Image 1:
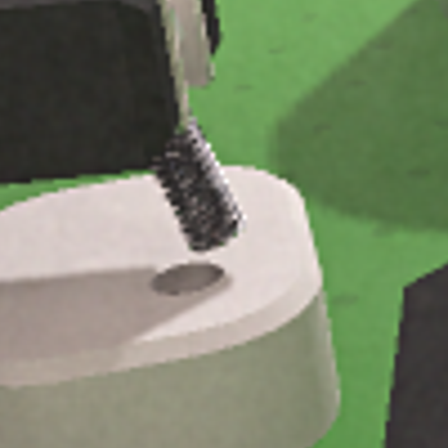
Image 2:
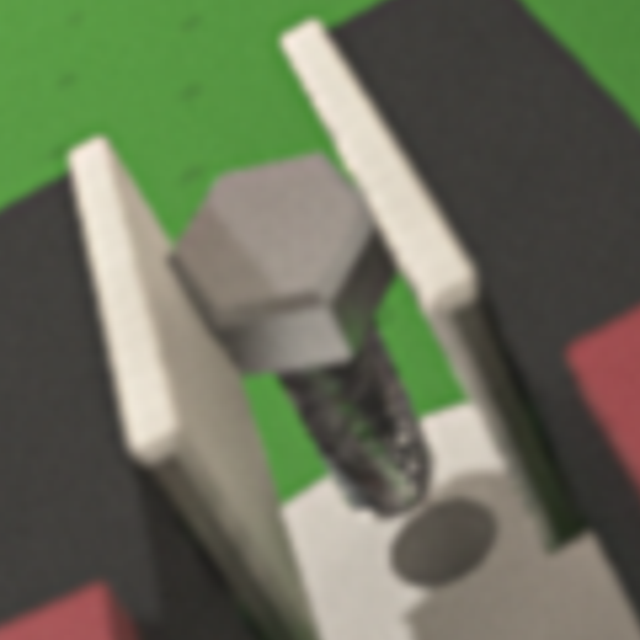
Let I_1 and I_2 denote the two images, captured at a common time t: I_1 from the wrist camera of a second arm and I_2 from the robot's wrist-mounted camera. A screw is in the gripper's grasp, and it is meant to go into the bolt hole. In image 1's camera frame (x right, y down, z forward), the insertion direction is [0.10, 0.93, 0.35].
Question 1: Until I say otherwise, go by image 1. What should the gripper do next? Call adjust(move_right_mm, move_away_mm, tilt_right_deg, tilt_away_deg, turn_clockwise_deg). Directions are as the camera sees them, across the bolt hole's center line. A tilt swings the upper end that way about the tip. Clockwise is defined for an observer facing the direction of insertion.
adjust(-3.5, -0.4, 15, -1, 0)
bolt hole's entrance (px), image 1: (186, 278)
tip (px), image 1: (218, 235)
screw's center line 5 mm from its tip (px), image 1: (195, 190)
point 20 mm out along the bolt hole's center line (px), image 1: (147, 73)
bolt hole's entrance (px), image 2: (442, 542)
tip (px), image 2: (388, 477)
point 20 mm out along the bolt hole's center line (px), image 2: (307, 289)
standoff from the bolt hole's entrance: 3 mm
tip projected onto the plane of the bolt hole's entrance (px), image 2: (409, 514)
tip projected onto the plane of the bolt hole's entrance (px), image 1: (224, 268)
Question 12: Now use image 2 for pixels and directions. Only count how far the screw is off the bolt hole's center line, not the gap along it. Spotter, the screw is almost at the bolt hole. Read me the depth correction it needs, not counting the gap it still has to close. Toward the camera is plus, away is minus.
+3 mm
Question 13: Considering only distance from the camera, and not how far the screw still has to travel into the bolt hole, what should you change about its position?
Move it closer to the camera
